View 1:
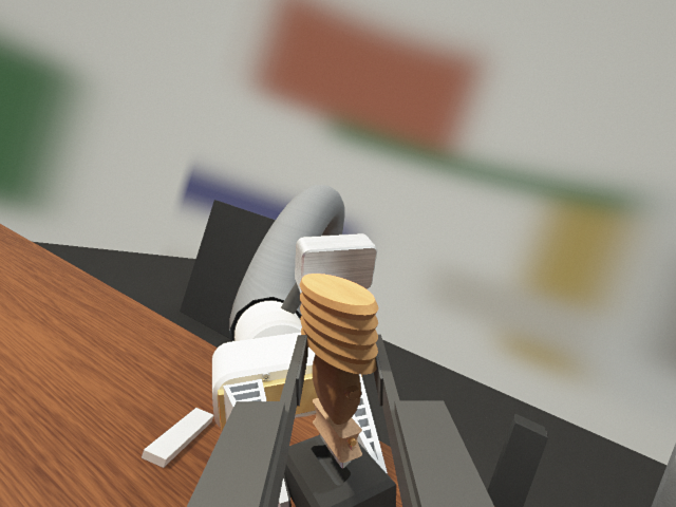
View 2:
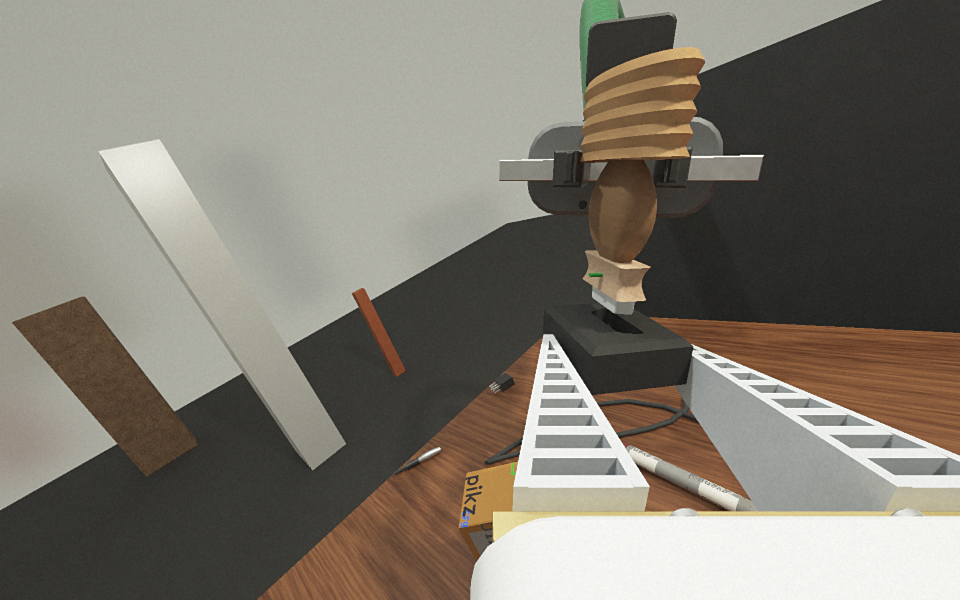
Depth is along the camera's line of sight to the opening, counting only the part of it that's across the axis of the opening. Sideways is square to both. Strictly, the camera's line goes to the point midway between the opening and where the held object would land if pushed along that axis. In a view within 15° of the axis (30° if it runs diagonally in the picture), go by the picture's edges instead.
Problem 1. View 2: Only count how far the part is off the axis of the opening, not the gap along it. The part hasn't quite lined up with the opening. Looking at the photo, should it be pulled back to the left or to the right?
It should be pulled back to the right.

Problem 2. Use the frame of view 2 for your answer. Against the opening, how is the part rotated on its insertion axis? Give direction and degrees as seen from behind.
Clockwise 2°

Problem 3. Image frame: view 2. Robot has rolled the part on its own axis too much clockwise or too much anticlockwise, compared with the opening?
clockwise
